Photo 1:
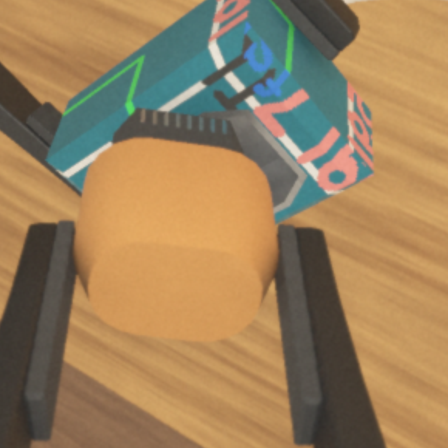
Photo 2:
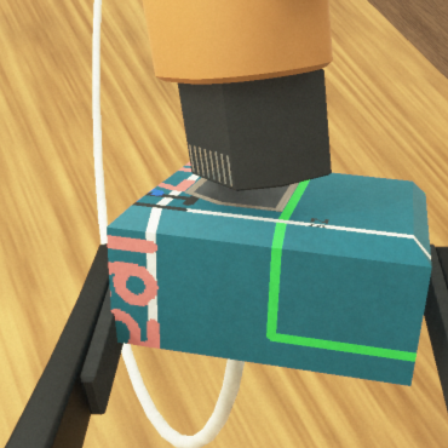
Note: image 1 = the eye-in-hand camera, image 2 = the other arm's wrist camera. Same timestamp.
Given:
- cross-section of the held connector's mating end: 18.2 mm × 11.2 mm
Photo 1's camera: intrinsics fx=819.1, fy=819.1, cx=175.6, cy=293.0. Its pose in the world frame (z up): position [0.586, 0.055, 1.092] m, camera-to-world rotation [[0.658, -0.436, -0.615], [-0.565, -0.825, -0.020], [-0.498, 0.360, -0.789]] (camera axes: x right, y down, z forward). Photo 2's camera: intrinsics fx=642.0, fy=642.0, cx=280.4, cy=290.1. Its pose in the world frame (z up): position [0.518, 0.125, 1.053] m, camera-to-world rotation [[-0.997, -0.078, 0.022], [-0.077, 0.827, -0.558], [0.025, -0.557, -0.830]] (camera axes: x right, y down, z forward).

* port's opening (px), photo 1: [240, 165]
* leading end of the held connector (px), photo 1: [177, 148]
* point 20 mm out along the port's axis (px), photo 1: [227, 261]
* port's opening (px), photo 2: [247, 184]
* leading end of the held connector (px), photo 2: [253, 173]
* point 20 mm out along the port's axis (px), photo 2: [253, 33]
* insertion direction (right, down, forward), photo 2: [-0.06, 0.90, 0.42]
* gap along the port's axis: 0.44 cm
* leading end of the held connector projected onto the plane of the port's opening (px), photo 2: [251, 207]
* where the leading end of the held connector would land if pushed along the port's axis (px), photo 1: [181, 129]

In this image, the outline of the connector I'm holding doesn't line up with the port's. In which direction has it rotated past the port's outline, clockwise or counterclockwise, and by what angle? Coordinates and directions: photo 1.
Counterclockwise, 41°.

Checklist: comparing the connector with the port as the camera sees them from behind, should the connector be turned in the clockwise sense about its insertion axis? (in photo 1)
Yes

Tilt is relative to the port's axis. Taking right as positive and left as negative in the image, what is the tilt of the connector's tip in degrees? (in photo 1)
-6°

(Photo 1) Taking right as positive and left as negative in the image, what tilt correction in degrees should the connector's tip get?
6°

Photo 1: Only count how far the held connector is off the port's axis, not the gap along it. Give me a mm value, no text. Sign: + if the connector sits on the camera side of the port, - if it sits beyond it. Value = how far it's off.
4.6

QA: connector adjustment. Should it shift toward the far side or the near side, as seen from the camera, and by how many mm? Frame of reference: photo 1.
Far side, 4.6 mm

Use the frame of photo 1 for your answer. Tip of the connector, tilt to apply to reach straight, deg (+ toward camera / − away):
7°

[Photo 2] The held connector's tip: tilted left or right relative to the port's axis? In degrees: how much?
right, 9°

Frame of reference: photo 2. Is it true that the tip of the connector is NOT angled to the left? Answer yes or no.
yes
